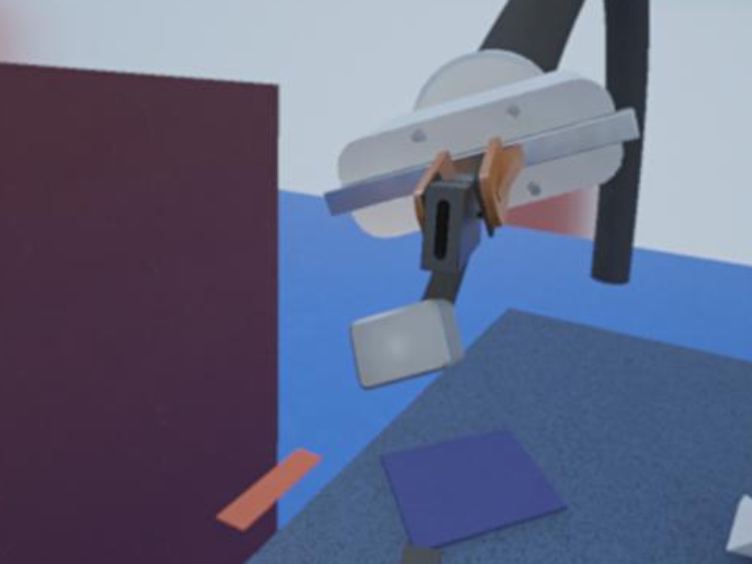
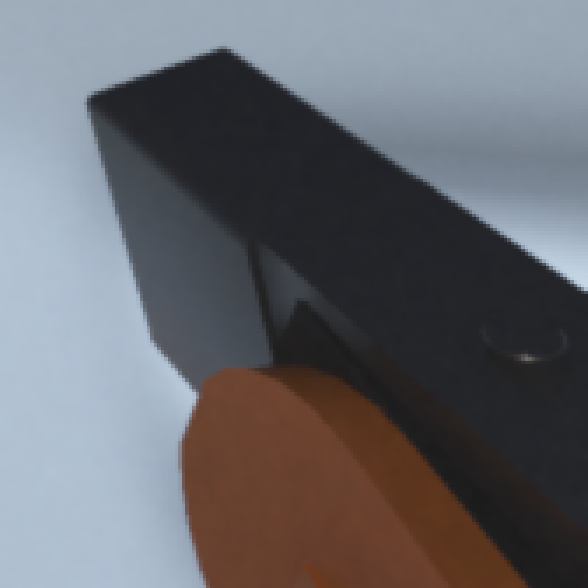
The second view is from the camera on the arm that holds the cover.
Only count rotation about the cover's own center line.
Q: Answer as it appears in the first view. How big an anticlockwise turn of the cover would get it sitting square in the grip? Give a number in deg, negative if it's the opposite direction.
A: 19
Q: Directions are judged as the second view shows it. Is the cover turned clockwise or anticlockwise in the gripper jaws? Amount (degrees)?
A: anticlockwise, 19°
